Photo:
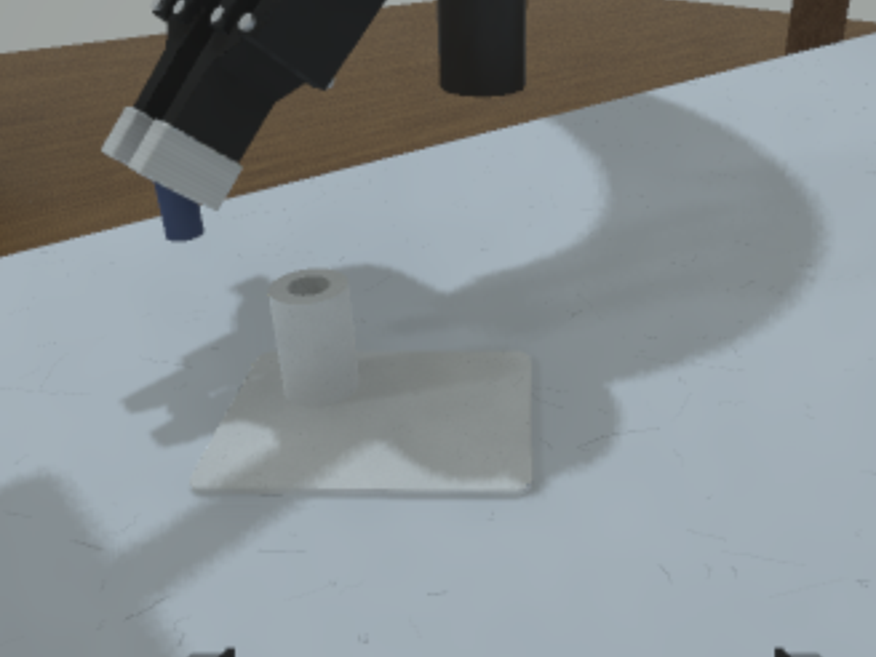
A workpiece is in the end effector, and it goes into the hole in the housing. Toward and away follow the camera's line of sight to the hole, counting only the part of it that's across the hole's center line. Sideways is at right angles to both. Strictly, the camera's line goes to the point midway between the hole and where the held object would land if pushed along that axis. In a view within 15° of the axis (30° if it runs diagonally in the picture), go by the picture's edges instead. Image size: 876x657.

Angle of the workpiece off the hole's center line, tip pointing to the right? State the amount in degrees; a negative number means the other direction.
0
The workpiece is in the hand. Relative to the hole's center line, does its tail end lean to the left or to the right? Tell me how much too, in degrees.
0°
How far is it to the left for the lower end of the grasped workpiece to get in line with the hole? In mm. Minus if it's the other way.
-30
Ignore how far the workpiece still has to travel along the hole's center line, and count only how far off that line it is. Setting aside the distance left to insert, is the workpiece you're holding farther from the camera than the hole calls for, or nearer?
Farther
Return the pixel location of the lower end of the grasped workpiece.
(185, 234)
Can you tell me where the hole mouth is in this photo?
(308, 285)
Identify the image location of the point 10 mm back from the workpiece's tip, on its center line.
(178, 201)
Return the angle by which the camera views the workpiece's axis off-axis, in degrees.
68°
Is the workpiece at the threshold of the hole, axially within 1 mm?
No
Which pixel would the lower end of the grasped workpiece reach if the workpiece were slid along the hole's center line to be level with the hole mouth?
(190, 257)
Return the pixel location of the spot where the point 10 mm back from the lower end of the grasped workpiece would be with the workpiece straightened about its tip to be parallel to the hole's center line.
(178, 201)
